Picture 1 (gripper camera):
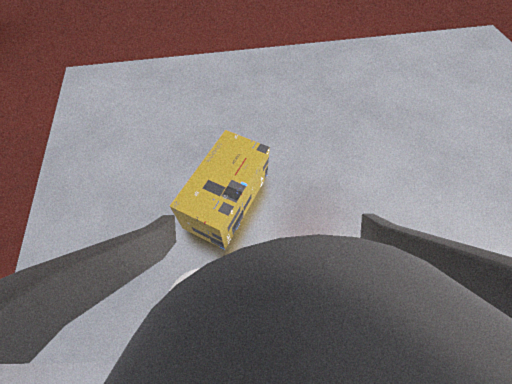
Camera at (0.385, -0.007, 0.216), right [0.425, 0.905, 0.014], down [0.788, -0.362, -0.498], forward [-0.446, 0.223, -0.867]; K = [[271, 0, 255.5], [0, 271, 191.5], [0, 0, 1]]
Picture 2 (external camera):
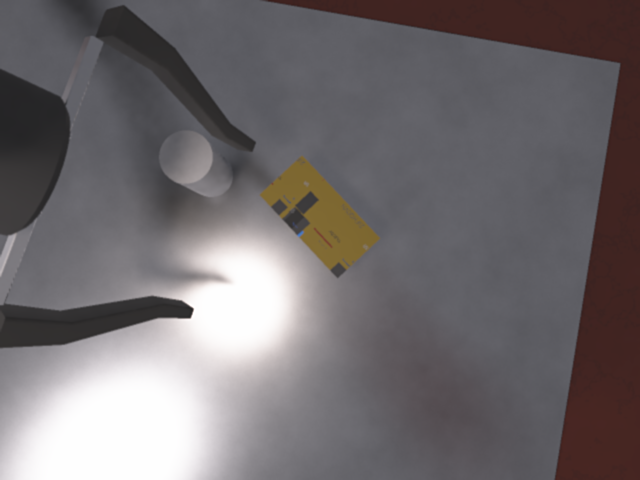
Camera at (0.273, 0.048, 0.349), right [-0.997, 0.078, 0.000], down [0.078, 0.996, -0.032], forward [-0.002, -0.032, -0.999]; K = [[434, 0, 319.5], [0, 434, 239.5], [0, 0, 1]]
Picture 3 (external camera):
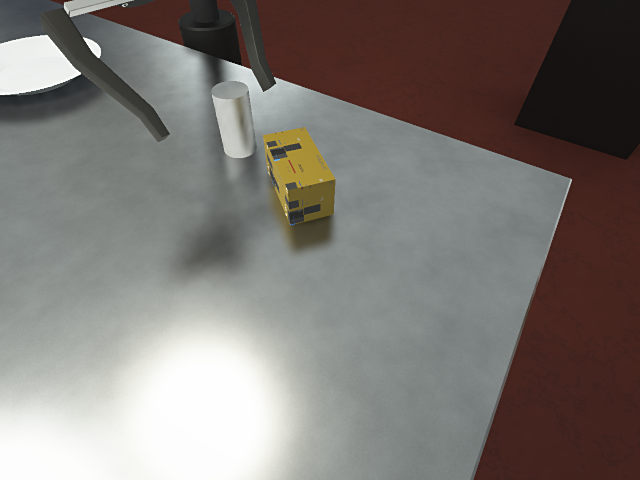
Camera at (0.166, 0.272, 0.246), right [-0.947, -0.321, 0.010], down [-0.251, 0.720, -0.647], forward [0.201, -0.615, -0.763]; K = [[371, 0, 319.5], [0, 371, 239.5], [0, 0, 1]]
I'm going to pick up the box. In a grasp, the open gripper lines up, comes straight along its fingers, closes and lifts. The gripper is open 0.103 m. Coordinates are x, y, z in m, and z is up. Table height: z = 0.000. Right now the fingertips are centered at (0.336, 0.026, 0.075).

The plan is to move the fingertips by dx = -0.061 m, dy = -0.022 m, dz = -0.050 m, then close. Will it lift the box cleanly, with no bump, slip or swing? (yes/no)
yes

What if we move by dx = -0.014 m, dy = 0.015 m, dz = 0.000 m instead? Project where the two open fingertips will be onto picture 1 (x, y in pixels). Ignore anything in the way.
(193, 198) and (367, 197)

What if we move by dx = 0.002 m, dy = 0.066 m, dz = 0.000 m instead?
(282, 189) and (451, 188)

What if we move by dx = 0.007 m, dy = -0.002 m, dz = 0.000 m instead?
(176, 241) and (365, 240)

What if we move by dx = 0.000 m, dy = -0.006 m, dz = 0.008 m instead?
(161, 227) and (357, 226)

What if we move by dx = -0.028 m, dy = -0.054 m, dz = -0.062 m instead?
(114, 257) and (251, 255)

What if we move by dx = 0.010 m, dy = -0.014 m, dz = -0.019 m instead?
(165, 265) and (340, 263)
